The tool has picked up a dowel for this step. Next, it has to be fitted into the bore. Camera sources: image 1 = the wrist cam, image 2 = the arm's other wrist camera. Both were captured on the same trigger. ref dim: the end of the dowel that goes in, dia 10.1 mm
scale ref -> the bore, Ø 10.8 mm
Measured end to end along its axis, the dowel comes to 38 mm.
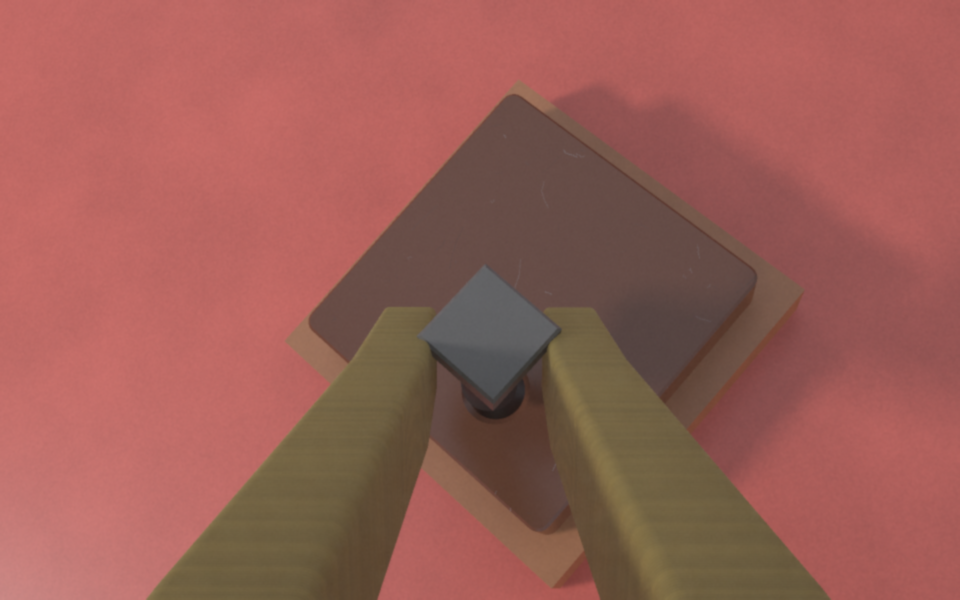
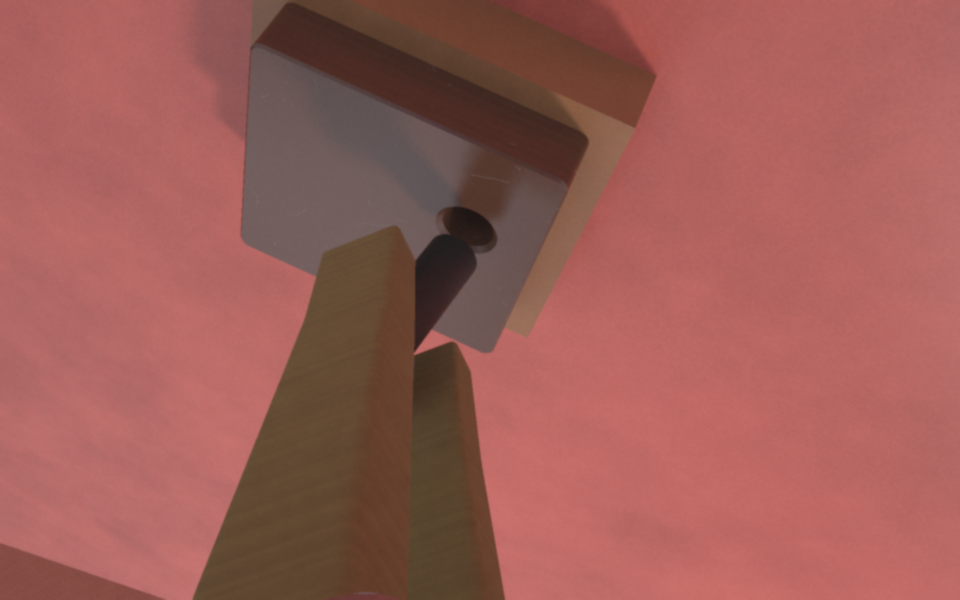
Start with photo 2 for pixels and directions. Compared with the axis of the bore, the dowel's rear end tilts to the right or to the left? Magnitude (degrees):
8 degrees left
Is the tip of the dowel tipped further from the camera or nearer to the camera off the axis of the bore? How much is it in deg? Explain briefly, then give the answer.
Tip at (453, 255)
10 mm back along its center line: (428, 287)
If it were straight, that would be at (433, 294)
The difference has a component of 3.5 px nearer to the camera
At about 3.05 px/mm, that's 3.5 / 3.05 = 1.1 mm
Its rear end leans asin(1.1 / 10) = 6° that way, so its tip points further from the camera
So: 6 degrees further
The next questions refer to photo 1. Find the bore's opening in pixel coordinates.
(495, 389)
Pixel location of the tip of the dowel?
(489, 382)
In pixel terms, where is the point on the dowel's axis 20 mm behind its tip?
(489, 358)
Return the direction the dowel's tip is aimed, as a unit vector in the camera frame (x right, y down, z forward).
[0.01, 0.27, 0.96]
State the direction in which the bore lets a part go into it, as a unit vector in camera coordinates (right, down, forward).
[0.18, 0.26, 0.95]
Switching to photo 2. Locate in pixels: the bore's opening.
(466, 230)
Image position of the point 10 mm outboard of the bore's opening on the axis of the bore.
(447, 267)
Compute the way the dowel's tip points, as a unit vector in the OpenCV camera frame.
[0.43, -0.61, 0.66]
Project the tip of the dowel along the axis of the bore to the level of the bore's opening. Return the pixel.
(466, 230)
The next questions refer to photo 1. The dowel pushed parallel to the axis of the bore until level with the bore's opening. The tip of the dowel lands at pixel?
(495, 389)
